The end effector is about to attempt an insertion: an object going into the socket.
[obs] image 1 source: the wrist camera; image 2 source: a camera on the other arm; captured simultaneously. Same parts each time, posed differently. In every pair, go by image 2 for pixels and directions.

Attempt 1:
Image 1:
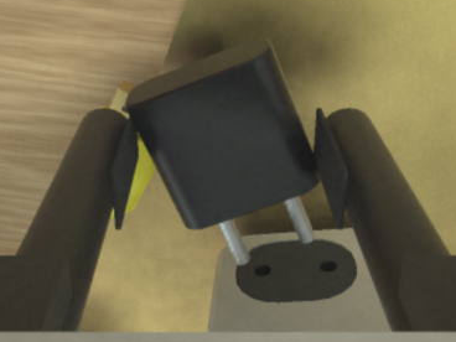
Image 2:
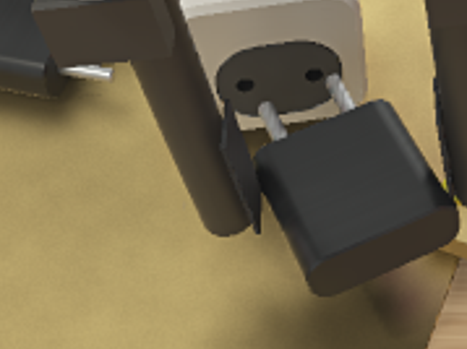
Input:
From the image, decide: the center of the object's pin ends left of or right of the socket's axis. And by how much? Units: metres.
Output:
0.0045 m right

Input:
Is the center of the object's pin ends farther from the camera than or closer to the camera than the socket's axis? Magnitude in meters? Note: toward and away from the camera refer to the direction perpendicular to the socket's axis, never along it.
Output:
0.0050 m closer

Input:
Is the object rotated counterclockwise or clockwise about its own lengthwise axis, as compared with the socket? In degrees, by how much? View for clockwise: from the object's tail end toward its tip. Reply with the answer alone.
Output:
5° counterclockwise

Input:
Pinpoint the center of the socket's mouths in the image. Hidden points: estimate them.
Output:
(279, 80)

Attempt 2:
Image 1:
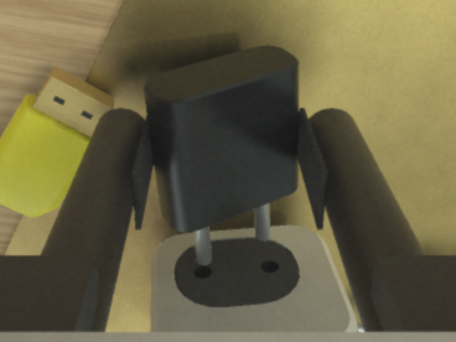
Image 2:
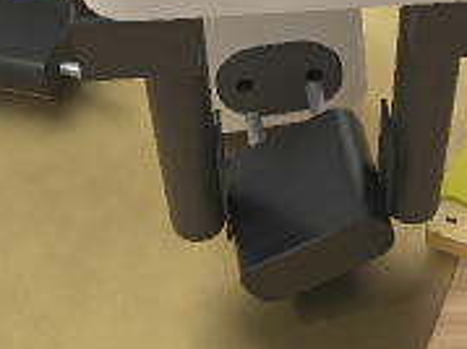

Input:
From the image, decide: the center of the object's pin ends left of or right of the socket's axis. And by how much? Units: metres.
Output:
0.0000 m

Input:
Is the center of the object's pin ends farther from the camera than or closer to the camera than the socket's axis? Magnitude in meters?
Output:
0.0051 m farther

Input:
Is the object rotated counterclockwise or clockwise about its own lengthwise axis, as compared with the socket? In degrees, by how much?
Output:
21° counterclockwise

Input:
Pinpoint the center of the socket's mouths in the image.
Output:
(279, 80)

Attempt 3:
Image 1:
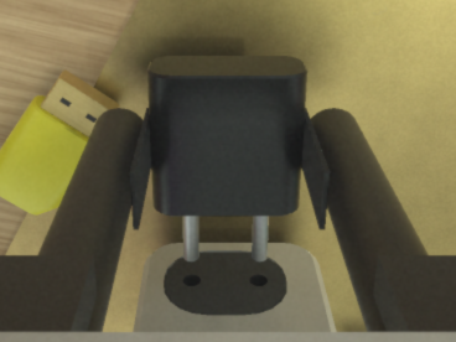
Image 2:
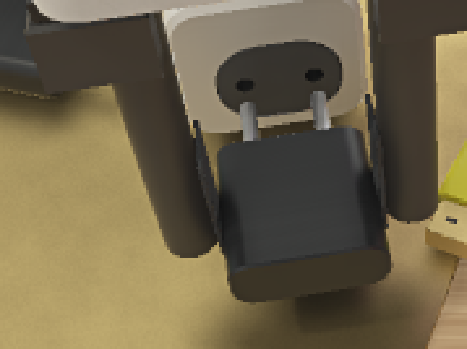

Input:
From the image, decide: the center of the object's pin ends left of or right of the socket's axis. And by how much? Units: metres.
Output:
0.0000 m

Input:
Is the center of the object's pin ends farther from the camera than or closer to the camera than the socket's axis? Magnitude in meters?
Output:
0.0000 m

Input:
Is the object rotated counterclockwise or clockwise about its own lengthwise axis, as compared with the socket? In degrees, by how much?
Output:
0°

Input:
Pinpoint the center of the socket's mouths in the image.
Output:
(279, 80)

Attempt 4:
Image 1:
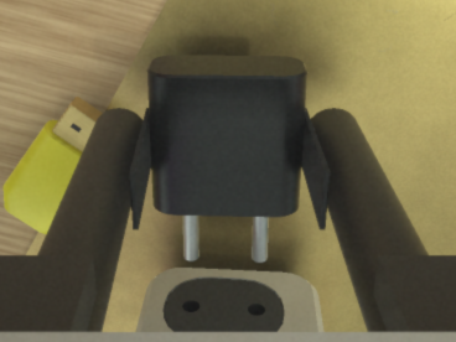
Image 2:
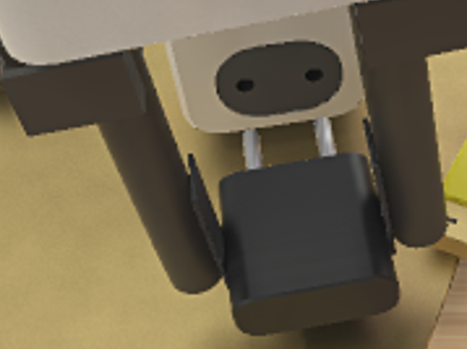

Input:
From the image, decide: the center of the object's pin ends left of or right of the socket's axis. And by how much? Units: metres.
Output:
0.0002 m left

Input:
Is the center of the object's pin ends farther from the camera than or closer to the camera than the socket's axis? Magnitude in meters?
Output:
0.0000 m

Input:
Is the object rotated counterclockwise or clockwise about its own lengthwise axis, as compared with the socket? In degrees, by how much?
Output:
2° counterclockwise

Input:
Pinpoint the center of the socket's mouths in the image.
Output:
(279, 80)

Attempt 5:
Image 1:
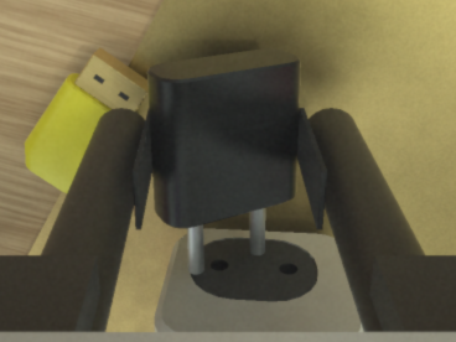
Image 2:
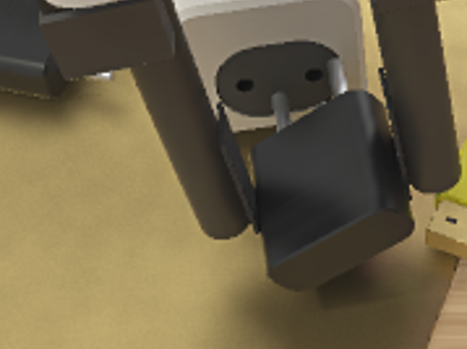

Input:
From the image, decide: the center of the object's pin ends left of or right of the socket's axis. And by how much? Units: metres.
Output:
0.0073 m right

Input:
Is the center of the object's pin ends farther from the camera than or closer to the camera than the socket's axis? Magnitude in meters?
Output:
0.0001 m farther

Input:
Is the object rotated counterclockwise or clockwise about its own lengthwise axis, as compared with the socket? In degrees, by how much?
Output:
32° counterclockwise

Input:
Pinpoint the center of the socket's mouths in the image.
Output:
(279, 80)
